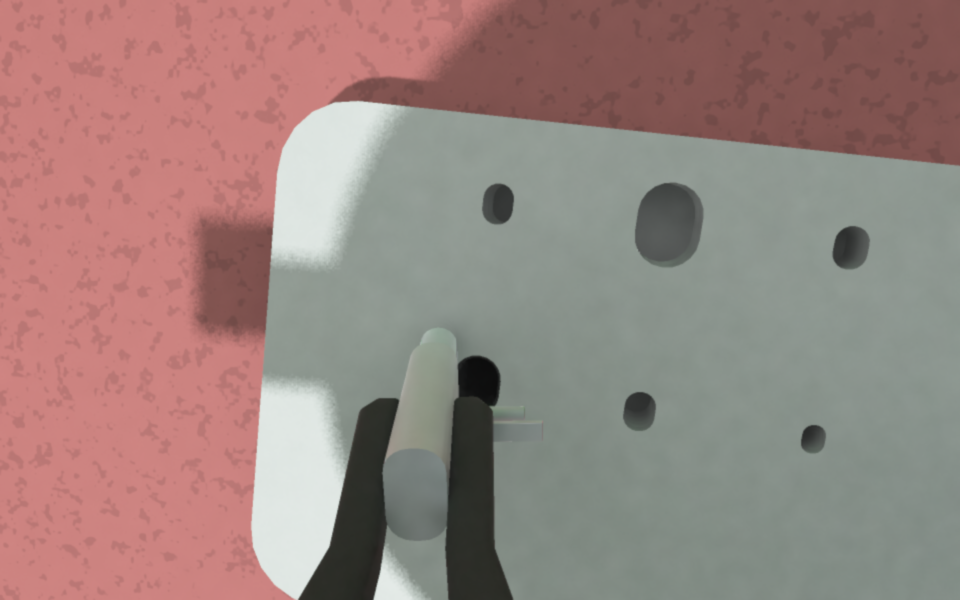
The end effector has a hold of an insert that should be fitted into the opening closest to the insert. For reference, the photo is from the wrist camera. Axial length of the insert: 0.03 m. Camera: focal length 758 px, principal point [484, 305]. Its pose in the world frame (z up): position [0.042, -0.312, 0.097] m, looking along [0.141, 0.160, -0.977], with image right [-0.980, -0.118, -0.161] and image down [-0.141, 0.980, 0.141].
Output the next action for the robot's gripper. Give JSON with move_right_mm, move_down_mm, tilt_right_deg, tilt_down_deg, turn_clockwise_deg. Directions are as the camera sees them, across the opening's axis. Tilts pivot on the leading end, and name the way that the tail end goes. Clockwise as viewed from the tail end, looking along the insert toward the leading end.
{"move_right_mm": 4.3, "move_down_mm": 4.4, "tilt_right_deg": -9, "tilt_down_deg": -11, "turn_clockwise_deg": 7}
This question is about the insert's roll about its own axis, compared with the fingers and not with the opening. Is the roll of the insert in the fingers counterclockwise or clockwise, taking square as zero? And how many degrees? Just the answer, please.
0.0°
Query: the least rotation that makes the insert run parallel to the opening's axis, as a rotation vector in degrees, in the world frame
[10, 10, 0]
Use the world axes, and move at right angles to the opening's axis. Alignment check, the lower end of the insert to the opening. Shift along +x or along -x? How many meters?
-x, 0.0048 m
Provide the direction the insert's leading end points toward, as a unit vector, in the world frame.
[0.17, -0.18, -0.97]
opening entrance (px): [476, 385]
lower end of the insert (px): [439, 350]
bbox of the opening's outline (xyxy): [454, 358, 497, 412]
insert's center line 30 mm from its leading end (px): [416, 492]
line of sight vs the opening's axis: 17.2°
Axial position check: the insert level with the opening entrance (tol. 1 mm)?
yes
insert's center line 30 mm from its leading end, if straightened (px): [357, 423]
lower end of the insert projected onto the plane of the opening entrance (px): [440, 348]
